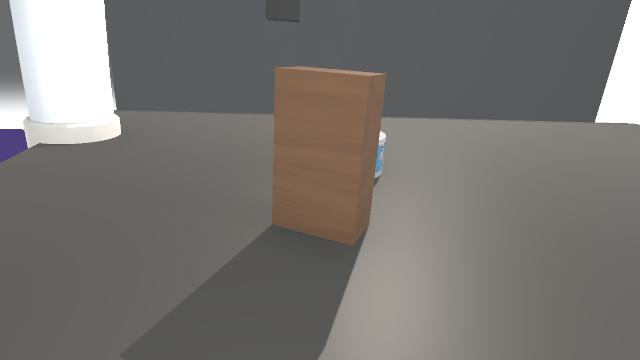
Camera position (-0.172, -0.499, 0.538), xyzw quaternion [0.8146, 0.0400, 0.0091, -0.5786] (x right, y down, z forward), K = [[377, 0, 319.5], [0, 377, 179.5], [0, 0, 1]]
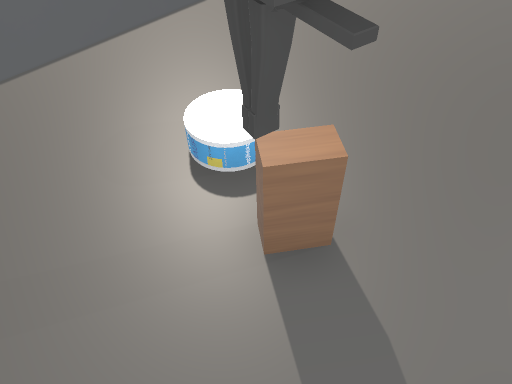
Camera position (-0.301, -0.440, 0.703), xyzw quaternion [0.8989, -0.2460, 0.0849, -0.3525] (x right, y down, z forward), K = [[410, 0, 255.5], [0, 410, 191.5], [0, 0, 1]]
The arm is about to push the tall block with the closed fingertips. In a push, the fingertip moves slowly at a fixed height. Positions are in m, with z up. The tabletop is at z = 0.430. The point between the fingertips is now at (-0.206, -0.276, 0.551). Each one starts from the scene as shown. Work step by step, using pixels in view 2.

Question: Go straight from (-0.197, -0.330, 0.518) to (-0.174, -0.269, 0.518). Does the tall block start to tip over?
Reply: Center of mass: (296, 194)
Path: (322, 219) to (296, 145)
The push is 0.088 m up, and the edge of the base is 0.016 m past the center of mass.
Tipping takes table friction over about 0.2, and most tables have more.
Answer: Yes.

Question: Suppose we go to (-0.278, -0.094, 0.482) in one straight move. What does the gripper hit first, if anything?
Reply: Path of the gripper's tip: (261, 128) to (93, 107)
Height above the table: 0.121 m to 0.052 m
Nothing is in the way.
Answer: Nothing

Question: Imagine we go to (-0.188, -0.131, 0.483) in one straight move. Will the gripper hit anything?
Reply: Path of the gripper's tip: (261, 128) to (199, 95)
Height above the table: 0.121 m to 0.053 m
Nothing is in the way.
Answer: No

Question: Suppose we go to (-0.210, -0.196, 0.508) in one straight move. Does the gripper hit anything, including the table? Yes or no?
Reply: Path of the gripper's tip: (261, 128) to (204, 119)
Height above the table: 0.121 m to 0.078 m
Nothing is in the way.
Answer: No
